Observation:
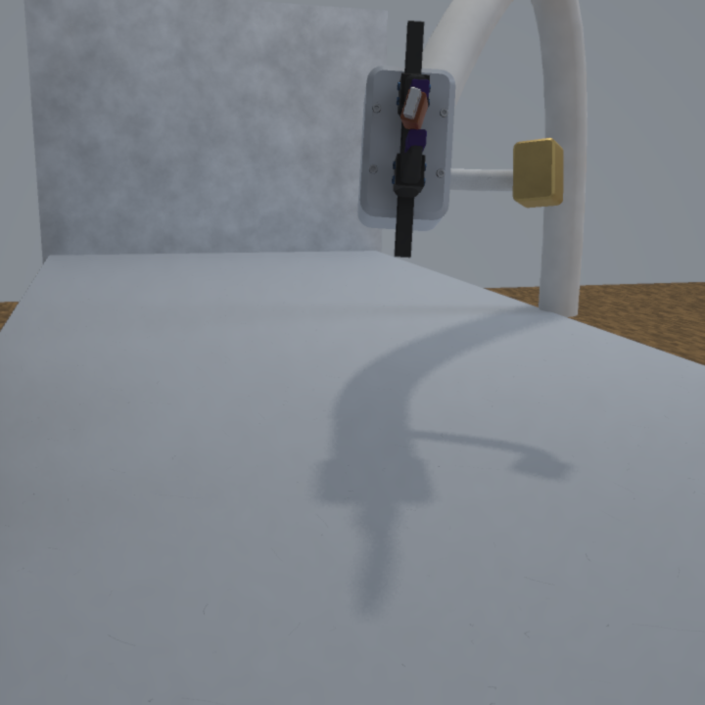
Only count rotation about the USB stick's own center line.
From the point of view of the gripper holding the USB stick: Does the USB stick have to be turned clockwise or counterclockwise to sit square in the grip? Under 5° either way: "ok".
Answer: Clockwise
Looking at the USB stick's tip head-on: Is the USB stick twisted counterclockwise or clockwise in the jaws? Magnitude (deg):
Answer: Clockwise, 15.5°
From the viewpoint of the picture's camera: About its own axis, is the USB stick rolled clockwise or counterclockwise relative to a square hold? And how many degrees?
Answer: Clockwise, 15.5°
